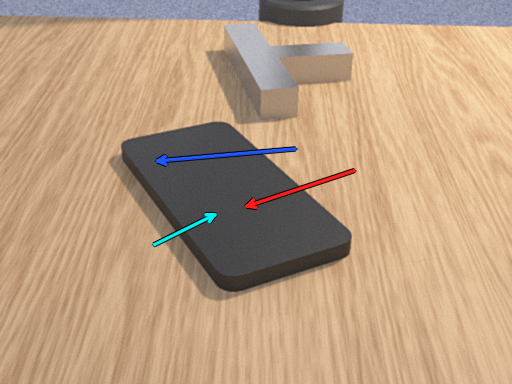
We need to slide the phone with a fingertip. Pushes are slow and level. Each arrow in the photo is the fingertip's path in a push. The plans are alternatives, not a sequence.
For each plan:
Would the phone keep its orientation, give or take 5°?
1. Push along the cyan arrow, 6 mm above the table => No
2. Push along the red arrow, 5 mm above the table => No
